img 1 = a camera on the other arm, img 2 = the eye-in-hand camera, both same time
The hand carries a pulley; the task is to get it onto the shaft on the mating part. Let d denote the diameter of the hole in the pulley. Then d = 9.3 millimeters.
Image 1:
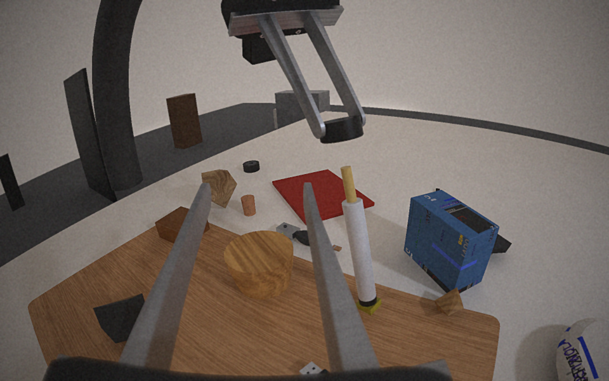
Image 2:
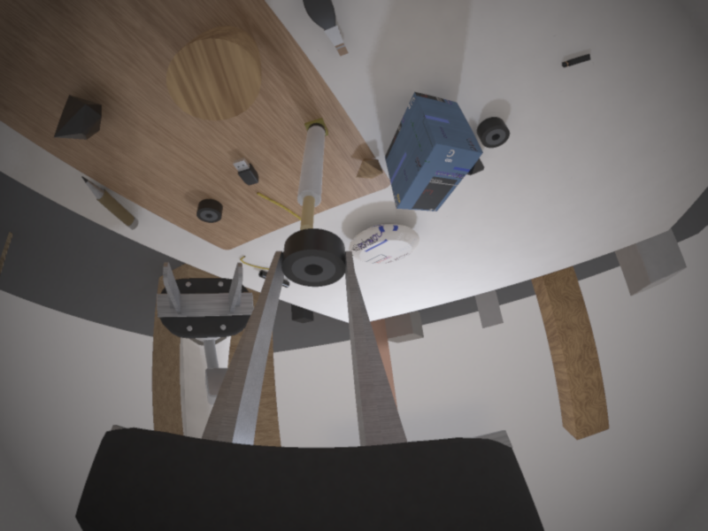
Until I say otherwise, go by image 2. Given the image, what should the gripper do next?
Move the pulley 4.9 mm left and 6.6 mm farther from the camera. Then push it straight on.
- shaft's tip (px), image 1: (345, 167)
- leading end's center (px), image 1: (342, 138)
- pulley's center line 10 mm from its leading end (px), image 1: (339, 124)
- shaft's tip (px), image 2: (306, 229)
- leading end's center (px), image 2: (314, 247)
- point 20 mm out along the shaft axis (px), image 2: (304, 257)
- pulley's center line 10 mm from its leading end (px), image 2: (313, 263)
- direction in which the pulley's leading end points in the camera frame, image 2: [-0.07, -0.79, 0.60]
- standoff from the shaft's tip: 18.8 mm
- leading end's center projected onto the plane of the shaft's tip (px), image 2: (315, 221)
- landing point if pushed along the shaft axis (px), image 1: (347, 164)
